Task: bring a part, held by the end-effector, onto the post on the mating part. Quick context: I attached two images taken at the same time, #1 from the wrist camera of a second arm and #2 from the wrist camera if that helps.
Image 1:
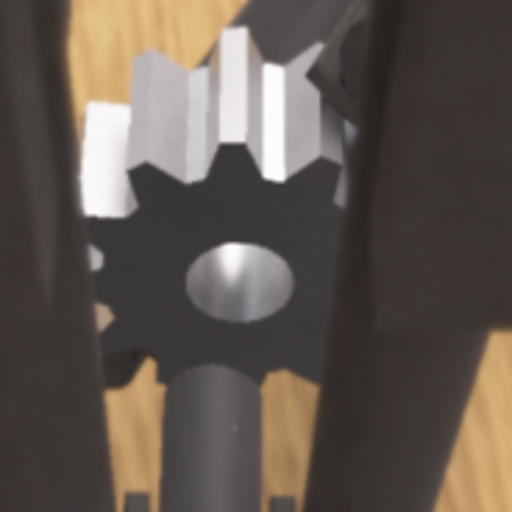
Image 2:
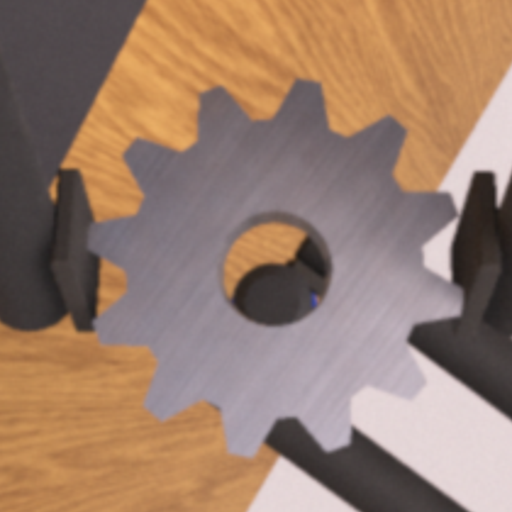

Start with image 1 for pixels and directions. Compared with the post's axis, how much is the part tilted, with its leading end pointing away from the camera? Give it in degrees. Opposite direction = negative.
0
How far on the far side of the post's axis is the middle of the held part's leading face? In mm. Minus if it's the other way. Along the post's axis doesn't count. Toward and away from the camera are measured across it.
+2
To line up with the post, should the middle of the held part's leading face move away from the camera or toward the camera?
toward
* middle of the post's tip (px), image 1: (213, 387)
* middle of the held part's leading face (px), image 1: (239, 284)
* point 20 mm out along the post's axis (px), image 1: (216, 249)
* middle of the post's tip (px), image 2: (272, 302)
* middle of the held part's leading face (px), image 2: (274, 274)
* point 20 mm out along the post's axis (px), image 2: (271, 300)
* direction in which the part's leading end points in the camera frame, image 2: [0.03, -0.04, 1.00]
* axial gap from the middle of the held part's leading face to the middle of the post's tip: 16 mm
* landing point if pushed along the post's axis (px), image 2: (275, 279)
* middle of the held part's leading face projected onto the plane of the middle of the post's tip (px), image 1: (237, 397)
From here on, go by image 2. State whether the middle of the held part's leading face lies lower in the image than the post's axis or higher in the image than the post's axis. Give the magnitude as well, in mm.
3 mm higher
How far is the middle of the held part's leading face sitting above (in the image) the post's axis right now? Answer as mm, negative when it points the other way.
+3
